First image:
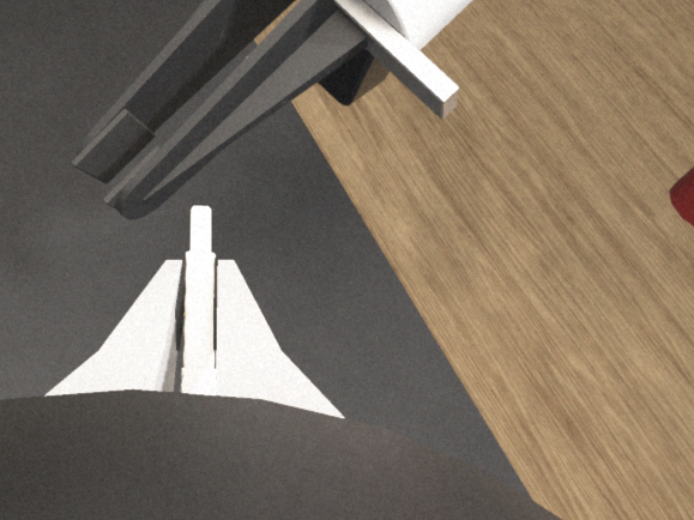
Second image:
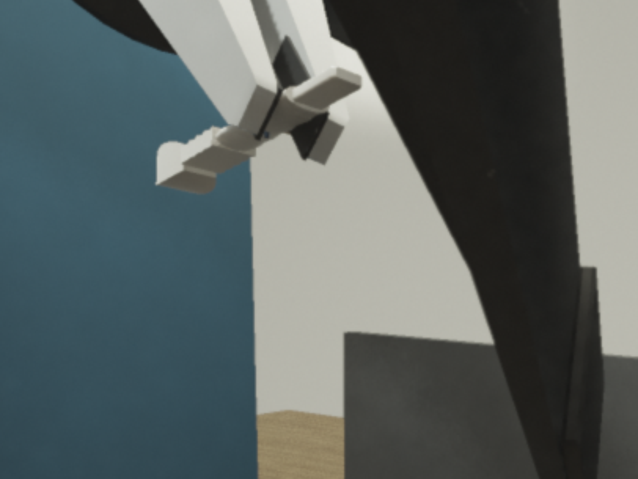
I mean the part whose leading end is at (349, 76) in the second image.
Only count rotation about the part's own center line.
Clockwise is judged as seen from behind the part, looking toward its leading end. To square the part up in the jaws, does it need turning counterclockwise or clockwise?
Counterclockwise

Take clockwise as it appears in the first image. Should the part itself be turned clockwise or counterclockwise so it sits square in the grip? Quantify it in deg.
8 deg counterclockwise
